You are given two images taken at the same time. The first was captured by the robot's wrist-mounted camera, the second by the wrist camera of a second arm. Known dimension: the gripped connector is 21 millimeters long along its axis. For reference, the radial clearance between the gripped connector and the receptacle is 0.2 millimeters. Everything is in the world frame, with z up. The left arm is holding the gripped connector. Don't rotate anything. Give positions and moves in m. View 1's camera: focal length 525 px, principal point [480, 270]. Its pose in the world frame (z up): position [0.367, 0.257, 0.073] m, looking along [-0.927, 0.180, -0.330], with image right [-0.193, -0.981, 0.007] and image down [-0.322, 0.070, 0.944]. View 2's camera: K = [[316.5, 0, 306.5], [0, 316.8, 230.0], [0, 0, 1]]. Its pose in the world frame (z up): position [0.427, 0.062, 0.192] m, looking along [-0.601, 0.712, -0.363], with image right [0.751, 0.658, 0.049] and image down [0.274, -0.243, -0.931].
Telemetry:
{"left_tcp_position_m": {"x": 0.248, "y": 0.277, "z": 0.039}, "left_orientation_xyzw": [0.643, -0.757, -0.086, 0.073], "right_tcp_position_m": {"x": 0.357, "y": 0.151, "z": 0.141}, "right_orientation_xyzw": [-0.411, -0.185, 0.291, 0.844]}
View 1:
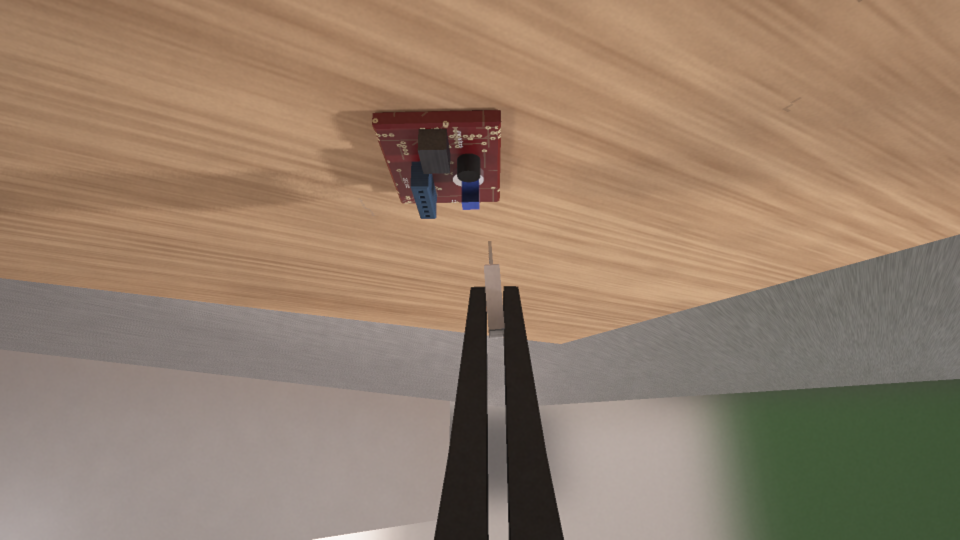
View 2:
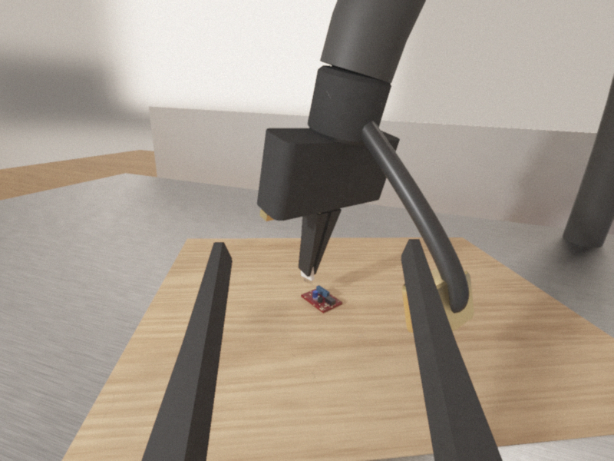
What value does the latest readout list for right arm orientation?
[-0.411, -0.185, 0.291, 0.844]
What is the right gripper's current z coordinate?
0.141 m
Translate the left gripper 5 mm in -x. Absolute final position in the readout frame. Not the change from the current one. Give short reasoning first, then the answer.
Now at {"x": 0.248, "y": 0.277, "z": 0.039}
Move by {"x": -0.005, "y": 0.000, "z": 0.000}
x: 0.248 - 0.005 = 0.243
y: 0.277 + 0.000 = 0.277
z: 0.039 + 0.000 = 0.039
Answer: {"x": 0.243, "y": 0.277, "z": 0.039}
